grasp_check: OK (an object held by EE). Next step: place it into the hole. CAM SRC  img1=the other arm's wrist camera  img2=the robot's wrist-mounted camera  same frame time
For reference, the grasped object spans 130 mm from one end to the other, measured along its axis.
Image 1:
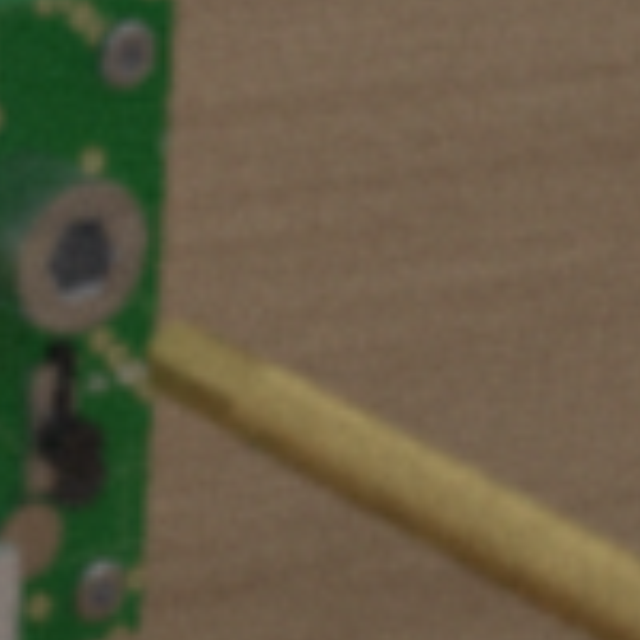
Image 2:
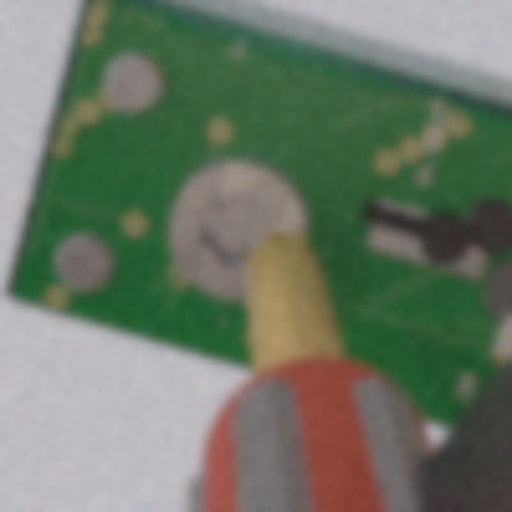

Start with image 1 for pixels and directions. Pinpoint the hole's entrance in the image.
x=83, y=258
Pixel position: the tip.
x=171, y=355
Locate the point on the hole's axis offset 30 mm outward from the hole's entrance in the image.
x=355, y=390
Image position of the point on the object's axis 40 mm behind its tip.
x=579, y=577
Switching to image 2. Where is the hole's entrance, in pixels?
x=237, y=232
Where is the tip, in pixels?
x=281, y=262
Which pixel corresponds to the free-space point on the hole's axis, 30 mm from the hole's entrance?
x=224, y=285
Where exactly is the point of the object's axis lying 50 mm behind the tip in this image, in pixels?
x=299, y=366
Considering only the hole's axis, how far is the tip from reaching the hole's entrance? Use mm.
10.5 mm
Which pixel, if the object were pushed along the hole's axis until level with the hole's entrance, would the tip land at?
x=284, y=244
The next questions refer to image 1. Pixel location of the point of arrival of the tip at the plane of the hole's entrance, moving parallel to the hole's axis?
x=82, y=310
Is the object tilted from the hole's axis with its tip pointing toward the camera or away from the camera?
Toward
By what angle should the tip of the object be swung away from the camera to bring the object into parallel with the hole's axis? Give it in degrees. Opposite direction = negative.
+2.1
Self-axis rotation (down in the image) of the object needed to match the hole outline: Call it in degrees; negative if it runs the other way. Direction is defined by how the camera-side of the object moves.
+21.2
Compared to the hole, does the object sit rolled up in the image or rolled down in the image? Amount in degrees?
Up, 21.2°
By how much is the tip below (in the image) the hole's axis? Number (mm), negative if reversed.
+3.5
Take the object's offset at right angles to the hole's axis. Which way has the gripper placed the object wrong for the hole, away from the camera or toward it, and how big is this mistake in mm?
Away from the camera, 2.3 mm.
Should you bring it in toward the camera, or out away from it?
In toward the camera
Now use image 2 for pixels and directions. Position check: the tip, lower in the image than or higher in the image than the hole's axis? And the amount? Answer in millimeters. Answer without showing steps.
Lower, 1.1 mm
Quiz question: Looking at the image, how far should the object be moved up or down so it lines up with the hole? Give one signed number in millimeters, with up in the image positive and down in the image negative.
+1.1 mm
